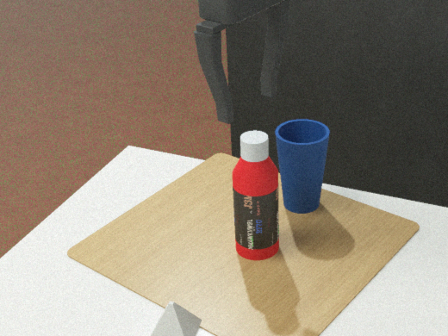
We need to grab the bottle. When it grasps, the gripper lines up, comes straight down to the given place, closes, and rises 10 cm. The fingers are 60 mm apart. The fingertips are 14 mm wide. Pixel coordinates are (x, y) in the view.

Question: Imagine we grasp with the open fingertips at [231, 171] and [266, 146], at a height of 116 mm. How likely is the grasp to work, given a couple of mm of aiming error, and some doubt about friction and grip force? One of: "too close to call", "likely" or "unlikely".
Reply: likely
